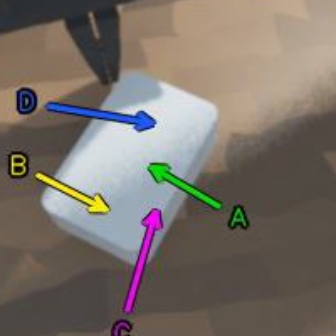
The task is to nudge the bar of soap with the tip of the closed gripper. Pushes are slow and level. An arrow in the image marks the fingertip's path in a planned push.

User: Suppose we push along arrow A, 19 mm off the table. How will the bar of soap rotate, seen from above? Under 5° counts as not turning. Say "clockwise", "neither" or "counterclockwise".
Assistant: neither

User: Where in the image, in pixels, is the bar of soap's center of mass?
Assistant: [135, 165]

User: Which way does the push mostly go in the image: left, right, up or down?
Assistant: left

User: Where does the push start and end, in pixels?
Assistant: From [218, 206] to [151, 167]
